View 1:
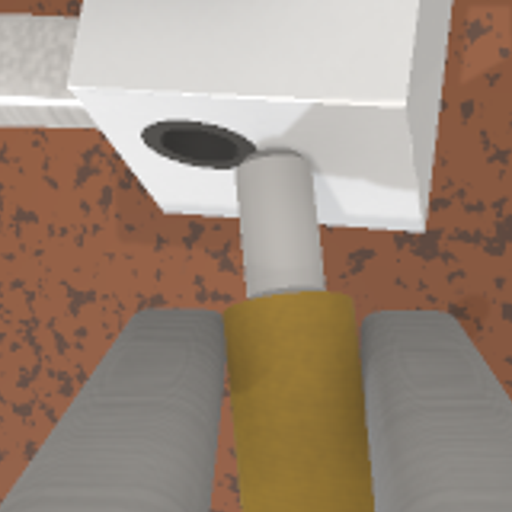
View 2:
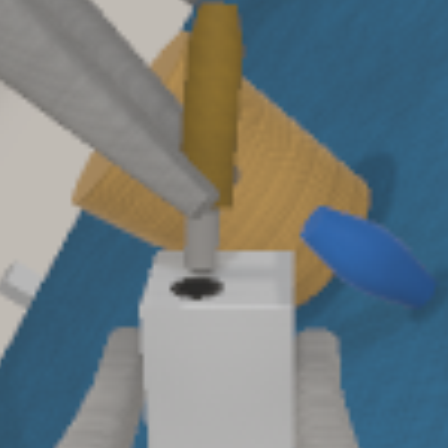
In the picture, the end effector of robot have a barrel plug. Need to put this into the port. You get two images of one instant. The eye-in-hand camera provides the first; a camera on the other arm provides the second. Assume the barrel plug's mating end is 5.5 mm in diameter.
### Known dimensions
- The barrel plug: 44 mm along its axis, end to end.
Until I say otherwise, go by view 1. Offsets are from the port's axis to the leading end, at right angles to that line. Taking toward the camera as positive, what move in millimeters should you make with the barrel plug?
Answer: -1.4 mm
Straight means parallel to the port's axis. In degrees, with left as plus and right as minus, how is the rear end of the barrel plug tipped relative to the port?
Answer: -14.1°
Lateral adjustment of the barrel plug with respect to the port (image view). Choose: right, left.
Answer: Left
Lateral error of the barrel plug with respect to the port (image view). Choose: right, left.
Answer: Right
